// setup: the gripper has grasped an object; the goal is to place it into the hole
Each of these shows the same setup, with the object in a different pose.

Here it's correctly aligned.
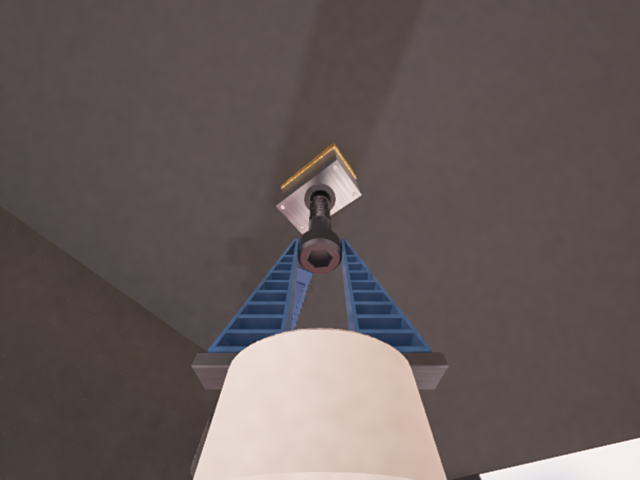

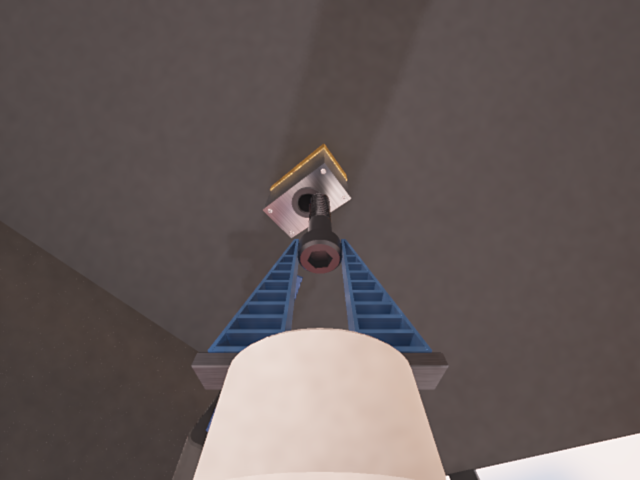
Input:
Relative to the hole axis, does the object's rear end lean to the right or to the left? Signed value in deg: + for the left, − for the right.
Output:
0

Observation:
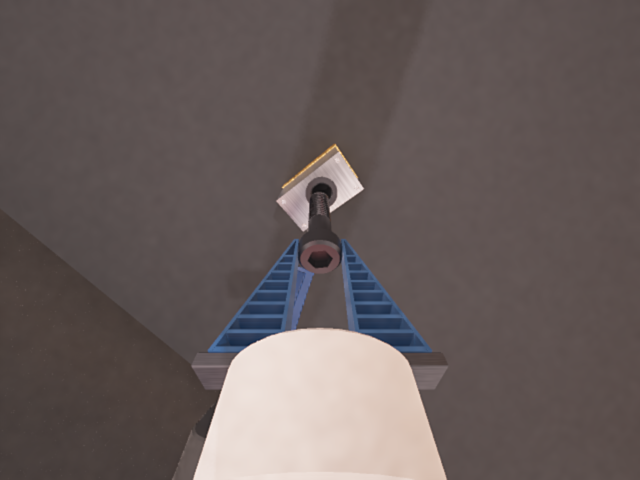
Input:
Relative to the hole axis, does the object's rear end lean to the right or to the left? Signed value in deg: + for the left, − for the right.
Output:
0

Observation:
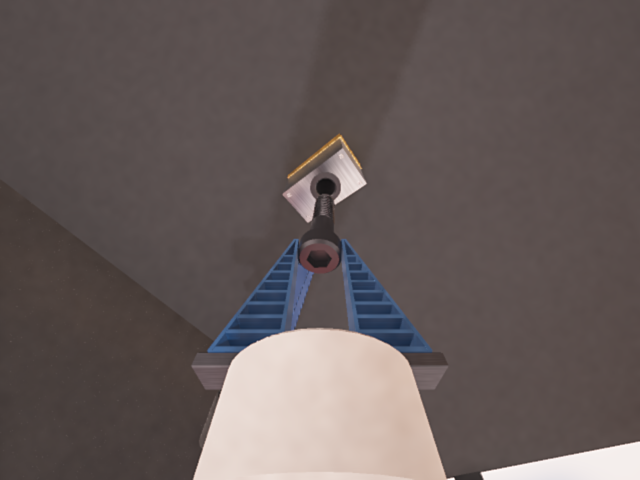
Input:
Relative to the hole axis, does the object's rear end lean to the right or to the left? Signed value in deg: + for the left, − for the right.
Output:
+2

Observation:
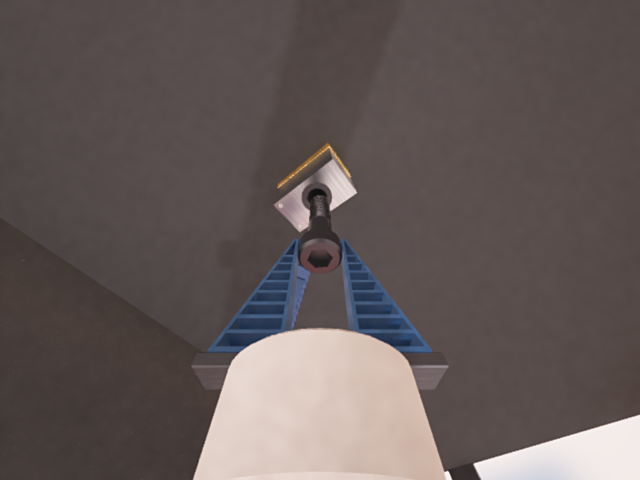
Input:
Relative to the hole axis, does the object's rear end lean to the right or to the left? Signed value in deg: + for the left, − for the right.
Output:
+2

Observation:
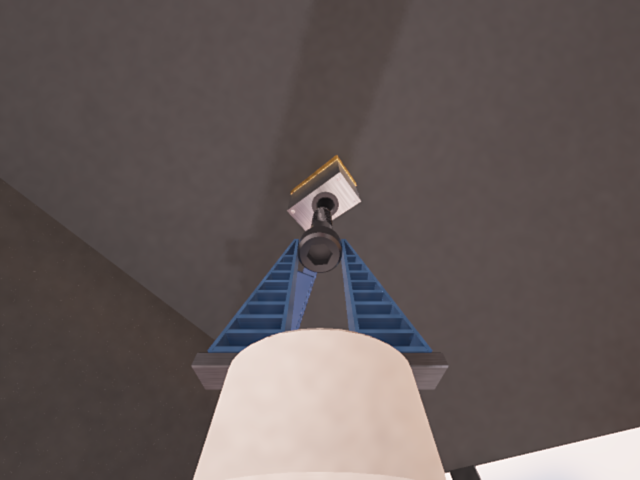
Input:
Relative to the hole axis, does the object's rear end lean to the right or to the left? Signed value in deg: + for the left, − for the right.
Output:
+1

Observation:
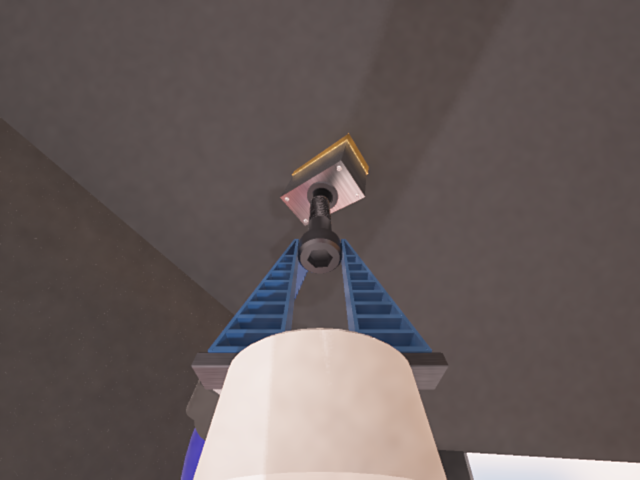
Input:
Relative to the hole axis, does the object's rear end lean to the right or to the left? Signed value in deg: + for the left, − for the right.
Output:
-8

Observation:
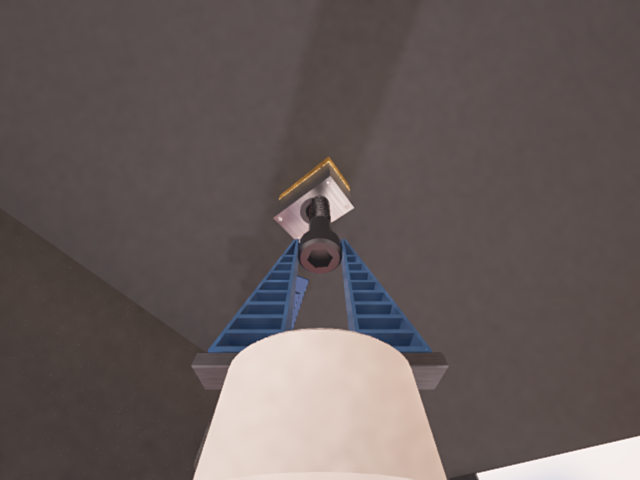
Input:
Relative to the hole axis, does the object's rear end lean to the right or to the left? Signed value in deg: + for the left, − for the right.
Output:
0
